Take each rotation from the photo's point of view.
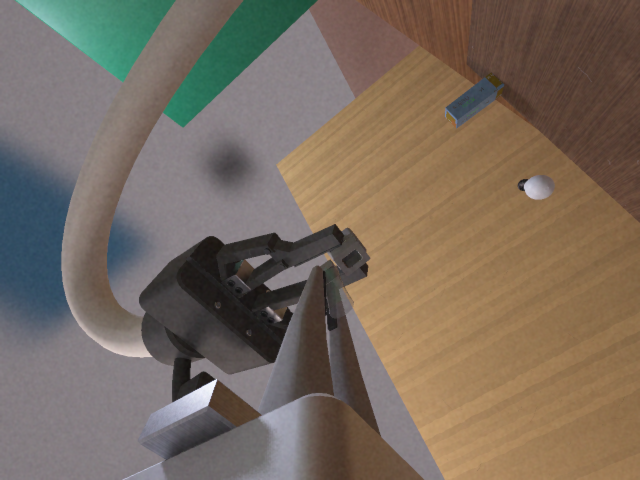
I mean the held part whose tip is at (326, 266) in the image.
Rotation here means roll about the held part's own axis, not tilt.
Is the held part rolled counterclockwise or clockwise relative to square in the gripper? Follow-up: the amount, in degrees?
0 degrees
